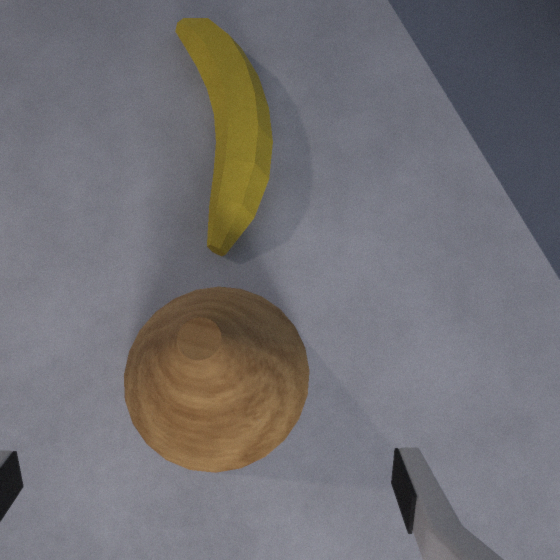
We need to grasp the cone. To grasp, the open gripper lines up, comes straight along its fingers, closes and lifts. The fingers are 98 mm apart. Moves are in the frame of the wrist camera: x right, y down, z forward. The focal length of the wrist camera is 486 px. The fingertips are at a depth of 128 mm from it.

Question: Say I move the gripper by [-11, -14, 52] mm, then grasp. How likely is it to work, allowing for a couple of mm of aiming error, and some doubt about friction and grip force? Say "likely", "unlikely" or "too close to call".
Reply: too close to call
